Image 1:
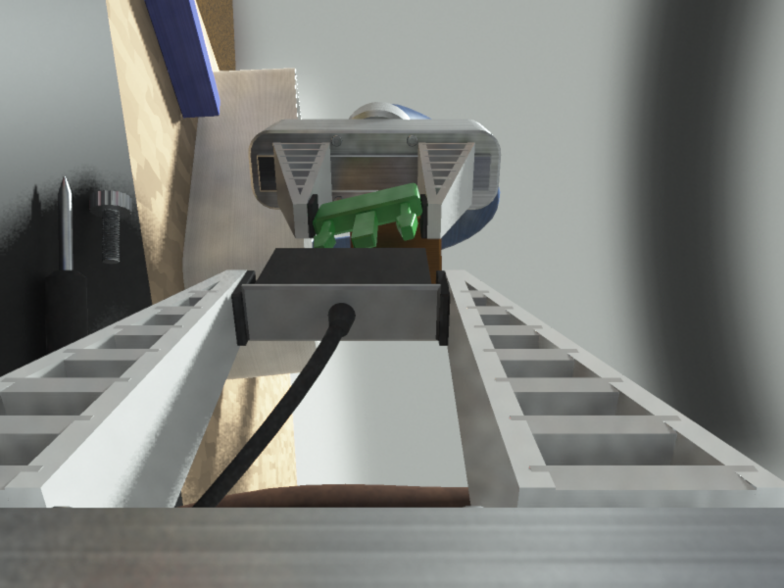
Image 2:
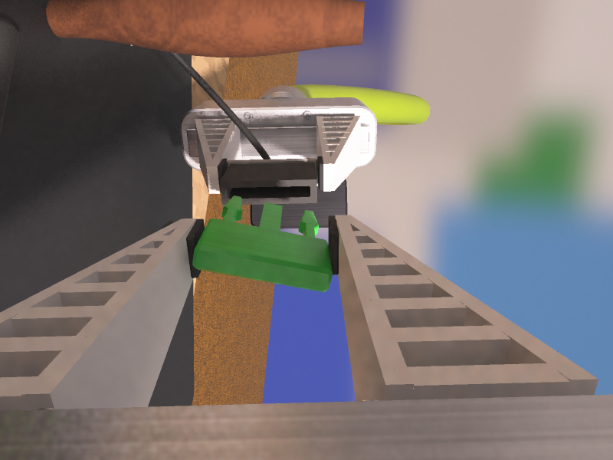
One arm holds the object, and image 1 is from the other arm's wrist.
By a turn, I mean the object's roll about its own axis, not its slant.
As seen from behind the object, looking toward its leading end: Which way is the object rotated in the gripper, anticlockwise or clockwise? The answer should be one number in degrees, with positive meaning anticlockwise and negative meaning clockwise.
-13
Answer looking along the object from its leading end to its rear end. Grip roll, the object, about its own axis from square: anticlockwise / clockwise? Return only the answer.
anticlockwise
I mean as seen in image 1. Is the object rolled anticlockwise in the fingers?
yes
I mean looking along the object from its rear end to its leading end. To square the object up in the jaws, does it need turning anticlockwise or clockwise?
anticlockwise
